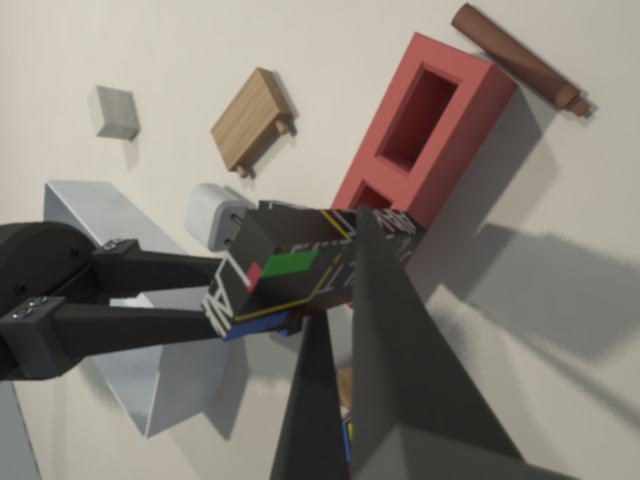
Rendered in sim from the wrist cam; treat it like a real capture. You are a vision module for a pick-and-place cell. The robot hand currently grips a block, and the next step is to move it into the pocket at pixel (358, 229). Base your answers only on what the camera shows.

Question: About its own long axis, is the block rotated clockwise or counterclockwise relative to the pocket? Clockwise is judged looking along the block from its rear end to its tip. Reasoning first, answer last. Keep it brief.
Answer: Across its tip, its midline runs from (380, 241) to (401, 263)
Matched to the pocket, that would run from (379, 243) to (402, 261)
So it's rolled about 6° clockwise
So: Clockwise

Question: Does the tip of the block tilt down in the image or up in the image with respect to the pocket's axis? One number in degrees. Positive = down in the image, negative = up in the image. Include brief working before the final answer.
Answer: Tip at (391, 252)
50 mm back along its center line: (311, 266)
If it were straight, that would be at (311, 269)
The difference has a component of 3.5 px up in the image
At about 3.18 px/mm, that's 3.5 / 3.18 = 1.1 mm
Its rear end leans asin(1.1 / 50) = 1° that way, so its tip points down in the image
So: 1

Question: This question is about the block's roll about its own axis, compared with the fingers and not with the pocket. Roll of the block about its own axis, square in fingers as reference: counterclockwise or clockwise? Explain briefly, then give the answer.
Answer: Across its tip, its midline runs from (380, 241) to (401, 263)
Square in the fingers, that would run from (379, 243) to (402, 261)
So it's rolled about 6° clockwise
So: Clockwise

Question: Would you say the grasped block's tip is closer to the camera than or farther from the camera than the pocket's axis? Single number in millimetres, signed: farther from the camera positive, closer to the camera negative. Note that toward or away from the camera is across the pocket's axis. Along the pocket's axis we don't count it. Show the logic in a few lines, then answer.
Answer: Tip at (391, 252), pocket at (358, 229)
Gap along the axis ≈ 2.6 mm
Pushed straight in, it lands at (394, 251)
Its miss has a component of 32.1 px closer to the camera
Scale that way ≈ 1.97 px/mm
Offset = 32.1 / 1.97 = 16.3 mm
So: -16.3

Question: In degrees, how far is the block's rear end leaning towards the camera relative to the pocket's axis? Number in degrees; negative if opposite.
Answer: 0
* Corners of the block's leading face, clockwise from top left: (403, 210), (427, 231), (379, 291), (359, 270)
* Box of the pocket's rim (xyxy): [329, 183, 390, 272]
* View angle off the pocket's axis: 35°
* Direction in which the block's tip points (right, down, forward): [0.64, -0.06, 0.77]
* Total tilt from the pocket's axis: 1°
